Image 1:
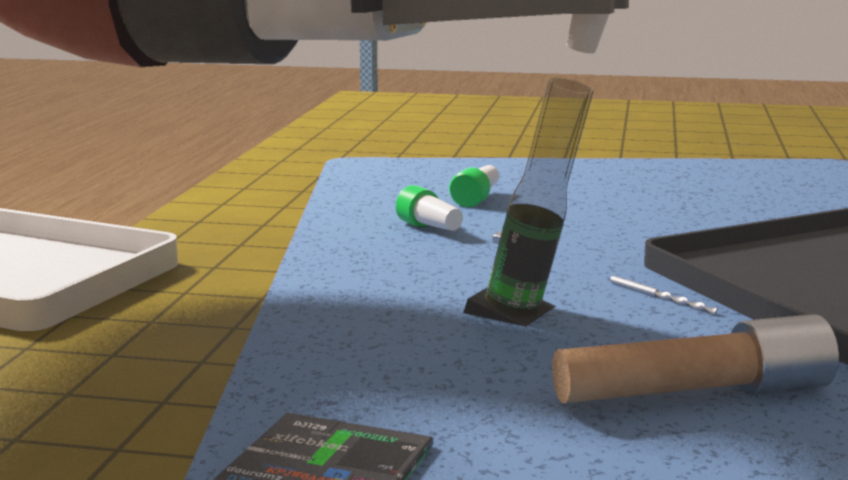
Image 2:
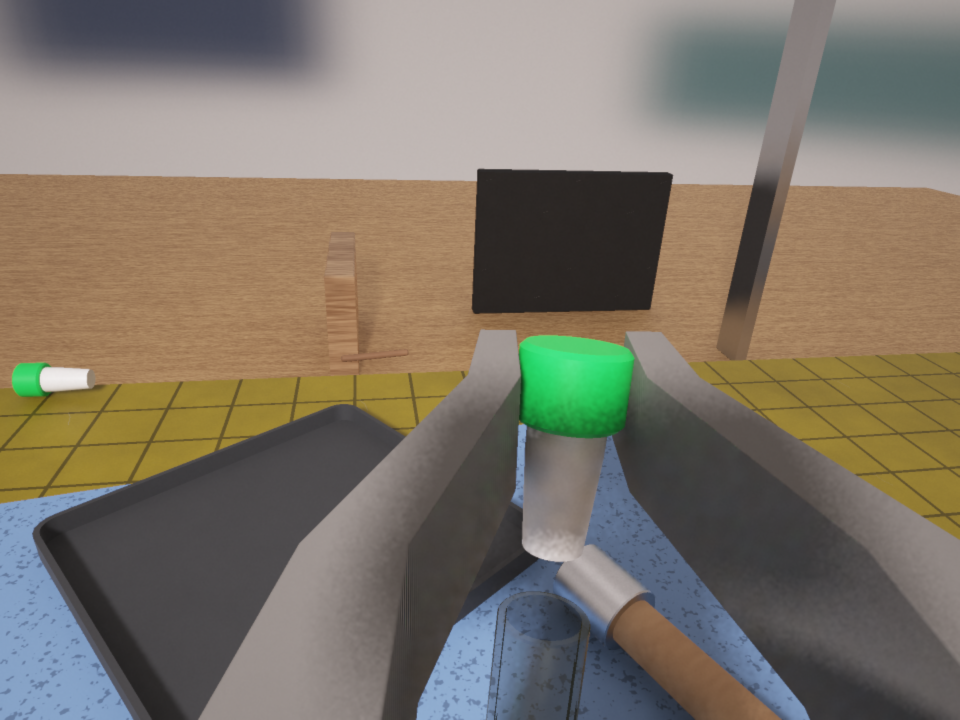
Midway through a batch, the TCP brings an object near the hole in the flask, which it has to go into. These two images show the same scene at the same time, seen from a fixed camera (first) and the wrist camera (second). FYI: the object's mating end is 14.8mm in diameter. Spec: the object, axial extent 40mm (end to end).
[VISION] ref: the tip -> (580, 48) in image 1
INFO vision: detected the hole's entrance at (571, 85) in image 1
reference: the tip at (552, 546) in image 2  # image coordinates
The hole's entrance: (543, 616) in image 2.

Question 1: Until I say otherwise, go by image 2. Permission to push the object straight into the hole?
Yes. It's lined up and straight, so slide it straight in.

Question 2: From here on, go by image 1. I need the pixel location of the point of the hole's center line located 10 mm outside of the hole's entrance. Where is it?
(577, 61)

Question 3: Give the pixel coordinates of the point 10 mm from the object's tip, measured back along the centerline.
(587, 24)

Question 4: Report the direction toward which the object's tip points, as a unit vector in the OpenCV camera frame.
[-0.21, 0.89, 0.41]

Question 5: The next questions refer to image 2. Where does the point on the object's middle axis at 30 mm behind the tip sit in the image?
(570, 396)

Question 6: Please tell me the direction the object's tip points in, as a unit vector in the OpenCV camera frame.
[-0.09, 0.97, 0.20]

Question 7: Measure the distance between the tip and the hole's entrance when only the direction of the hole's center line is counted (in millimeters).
15 mm

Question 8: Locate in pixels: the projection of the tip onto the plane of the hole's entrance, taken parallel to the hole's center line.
(543, 616)

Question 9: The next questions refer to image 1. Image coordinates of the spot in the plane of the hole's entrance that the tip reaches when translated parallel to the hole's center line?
(570, 85)

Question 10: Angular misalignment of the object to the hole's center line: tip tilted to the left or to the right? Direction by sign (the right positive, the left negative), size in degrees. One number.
0
